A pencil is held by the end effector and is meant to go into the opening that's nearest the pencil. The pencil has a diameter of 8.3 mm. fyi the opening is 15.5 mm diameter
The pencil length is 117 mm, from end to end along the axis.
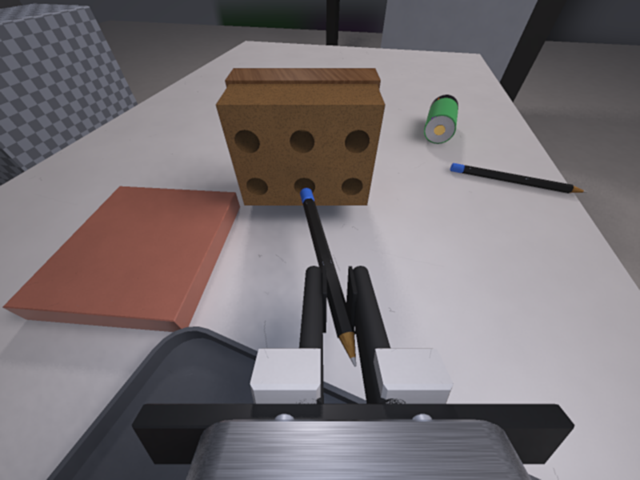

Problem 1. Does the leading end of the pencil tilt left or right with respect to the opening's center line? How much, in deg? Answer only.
Left, 12 degrees
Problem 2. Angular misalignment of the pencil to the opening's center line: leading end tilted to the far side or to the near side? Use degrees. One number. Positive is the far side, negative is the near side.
+3
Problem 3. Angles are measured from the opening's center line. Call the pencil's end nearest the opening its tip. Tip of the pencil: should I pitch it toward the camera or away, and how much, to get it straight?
Toward, 3°
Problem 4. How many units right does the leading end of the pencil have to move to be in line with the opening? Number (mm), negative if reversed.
-1
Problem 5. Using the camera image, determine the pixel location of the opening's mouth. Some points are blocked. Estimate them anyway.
[304, 186]
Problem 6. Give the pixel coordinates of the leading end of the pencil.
[305, 192]
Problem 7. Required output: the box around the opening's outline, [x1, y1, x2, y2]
[293, 177, 315, 195]
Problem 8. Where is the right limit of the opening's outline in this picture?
[315, 187]
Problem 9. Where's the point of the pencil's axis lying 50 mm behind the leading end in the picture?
[320, 244]
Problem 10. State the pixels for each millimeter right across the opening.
1.4
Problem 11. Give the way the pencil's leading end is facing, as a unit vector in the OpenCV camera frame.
[-0.21, -0.72, 0.67]
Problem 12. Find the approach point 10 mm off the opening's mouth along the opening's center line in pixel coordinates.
[304, 195]
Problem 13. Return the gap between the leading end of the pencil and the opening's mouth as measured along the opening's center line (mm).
8 mm
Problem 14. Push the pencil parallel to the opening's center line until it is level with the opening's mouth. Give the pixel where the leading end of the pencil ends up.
[306, 185]
